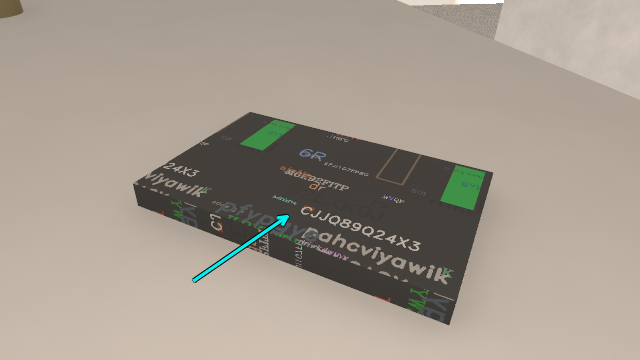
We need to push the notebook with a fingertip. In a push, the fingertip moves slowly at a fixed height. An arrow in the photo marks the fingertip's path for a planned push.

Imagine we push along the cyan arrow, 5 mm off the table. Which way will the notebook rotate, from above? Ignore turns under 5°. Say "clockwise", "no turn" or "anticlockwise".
no turn

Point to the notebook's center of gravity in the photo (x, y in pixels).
(321, 188)
